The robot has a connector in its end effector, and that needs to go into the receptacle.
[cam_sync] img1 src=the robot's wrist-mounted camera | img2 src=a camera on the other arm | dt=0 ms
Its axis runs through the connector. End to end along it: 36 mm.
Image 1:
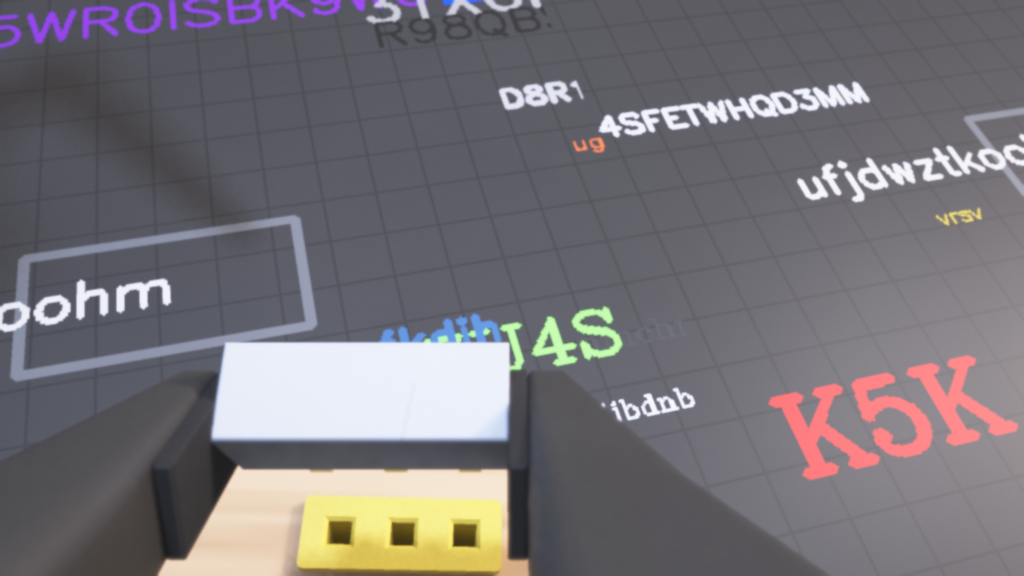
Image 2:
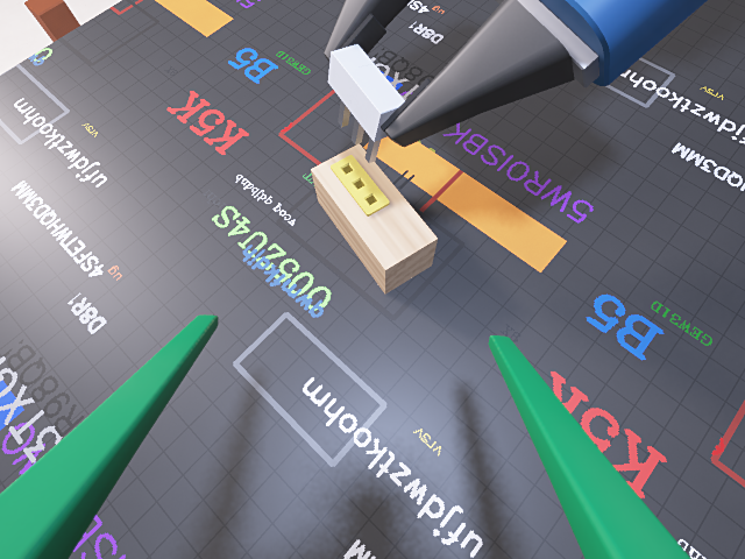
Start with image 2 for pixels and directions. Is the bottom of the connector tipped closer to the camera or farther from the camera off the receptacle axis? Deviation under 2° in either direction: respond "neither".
neither

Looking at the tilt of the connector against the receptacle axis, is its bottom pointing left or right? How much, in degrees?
11° left

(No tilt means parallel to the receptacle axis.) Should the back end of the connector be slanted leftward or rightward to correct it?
It should be slanted leftward.
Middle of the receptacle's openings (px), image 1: [402, 532]
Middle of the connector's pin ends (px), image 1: [396, 461]
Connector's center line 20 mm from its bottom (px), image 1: [380, 426]
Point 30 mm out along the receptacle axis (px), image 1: [397, 466]
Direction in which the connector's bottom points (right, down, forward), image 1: [0.00, 0.44, 0.90]
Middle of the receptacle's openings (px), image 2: [359, 183]
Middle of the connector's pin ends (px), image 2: [356, 141]
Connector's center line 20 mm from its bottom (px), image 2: [362, 108]
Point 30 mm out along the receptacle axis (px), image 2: [356, 145]
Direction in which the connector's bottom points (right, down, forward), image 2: [-0.16, 0.44, 0.89]
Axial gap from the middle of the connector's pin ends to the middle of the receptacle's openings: 32.7 mm
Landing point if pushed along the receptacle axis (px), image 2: [359, 183]
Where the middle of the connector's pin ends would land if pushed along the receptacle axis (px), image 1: [402, 534]

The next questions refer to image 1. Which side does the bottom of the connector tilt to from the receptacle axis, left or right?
Right

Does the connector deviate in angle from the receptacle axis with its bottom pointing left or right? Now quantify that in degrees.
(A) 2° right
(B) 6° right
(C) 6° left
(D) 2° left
B
